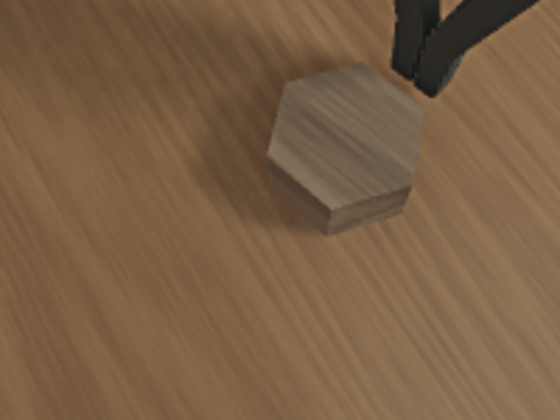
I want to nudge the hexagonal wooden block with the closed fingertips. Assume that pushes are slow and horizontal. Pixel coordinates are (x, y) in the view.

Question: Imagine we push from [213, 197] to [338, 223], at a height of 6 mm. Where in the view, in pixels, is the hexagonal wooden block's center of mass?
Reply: [344, 149]

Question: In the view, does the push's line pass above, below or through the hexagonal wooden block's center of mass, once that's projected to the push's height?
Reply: Below it

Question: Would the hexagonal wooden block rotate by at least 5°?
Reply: Yes
